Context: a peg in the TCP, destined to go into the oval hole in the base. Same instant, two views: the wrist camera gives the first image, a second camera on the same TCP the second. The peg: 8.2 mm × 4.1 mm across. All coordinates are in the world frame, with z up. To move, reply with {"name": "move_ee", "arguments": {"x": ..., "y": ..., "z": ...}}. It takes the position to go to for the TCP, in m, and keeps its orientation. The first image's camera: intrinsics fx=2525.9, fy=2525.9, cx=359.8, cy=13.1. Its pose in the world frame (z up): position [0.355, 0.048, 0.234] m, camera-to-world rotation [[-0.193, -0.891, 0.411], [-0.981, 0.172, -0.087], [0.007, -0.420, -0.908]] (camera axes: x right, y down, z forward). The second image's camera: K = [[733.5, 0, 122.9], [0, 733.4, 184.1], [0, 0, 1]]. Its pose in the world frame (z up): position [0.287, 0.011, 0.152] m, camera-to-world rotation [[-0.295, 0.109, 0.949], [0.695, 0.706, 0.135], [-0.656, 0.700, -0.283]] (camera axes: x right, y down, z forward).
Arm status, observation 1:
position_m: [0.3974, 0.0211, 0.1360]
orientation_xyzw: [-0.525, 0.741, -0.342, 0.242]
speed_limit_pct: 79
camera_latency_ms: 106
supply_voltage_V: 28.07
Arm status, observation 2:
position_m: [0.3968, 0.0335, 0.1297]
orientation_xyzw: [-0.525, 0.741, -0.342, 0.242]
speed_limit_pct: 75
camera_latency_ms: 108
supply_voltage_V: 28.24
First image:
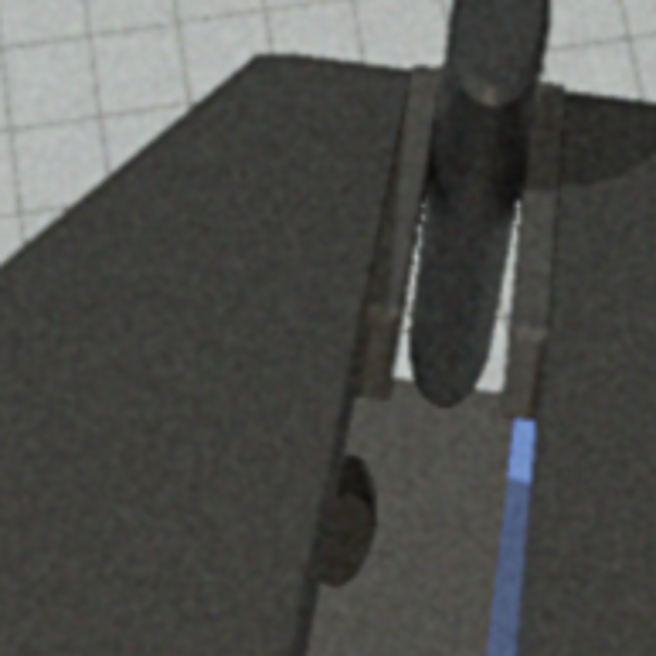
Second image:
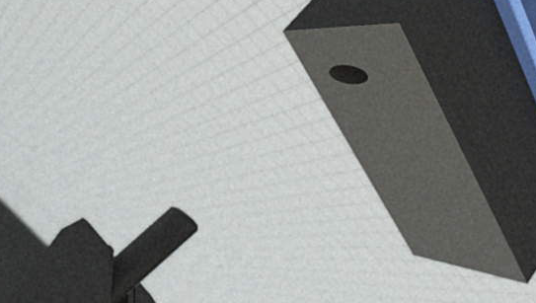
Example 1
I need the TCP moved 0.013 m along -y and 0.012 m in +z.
{"name": "move_ee", "arguments": {"x": 0.3968, "y": 0.0205, "z": 0.1417}}
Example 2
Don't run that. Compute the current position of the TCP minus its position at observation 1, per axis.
[-0.0006, 0.0124, -0.0063]
